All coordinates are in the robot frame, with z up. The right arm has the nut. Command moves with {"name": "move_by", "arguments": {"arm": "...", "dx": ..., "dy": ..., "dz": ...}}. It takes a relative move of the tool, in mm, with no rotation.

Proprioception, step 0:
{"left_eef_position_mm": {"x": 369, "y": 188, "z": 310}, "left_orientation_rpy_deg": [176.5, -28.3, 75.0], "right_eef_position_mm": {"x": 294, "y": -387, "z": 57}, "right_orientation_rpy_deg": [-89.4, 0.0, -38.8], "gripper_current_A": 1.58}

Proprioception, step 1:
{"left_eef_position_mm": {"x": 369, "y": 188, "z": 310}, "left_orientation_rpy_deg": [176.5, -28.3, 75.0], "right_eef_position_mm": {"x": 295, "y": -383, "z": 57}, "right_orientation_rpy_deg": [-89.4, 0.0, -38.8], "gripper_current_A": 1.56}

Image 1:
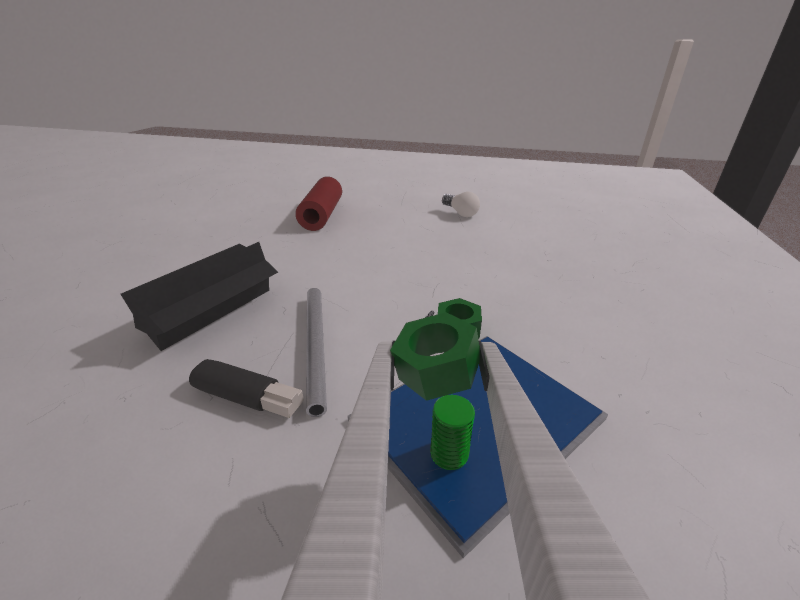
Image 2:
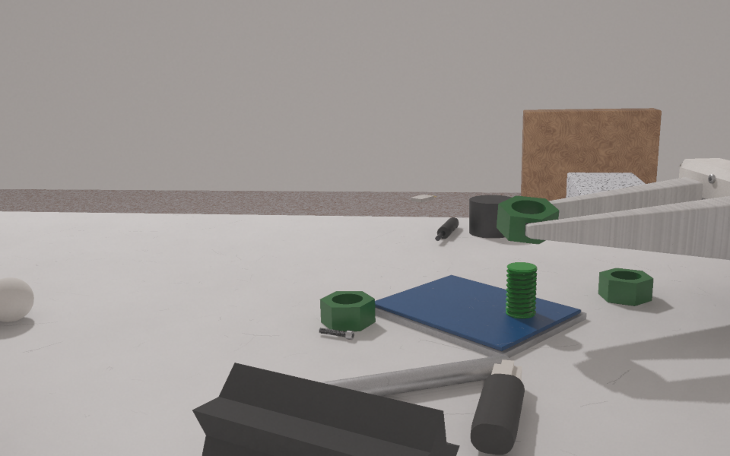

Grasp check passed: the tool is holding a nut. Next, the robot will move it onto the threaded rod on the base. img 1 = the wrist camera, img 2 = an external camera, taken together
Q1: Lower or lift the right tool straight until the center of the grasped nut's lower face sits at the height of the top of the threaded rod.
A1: {"name": "move_by", "arguments": {"arm": "right", "dx": 0, "dy": 0, "dz": -20}}
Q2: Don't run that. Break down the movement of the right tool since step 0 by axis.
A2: {"x": 1, "y": 4, "z": 0}
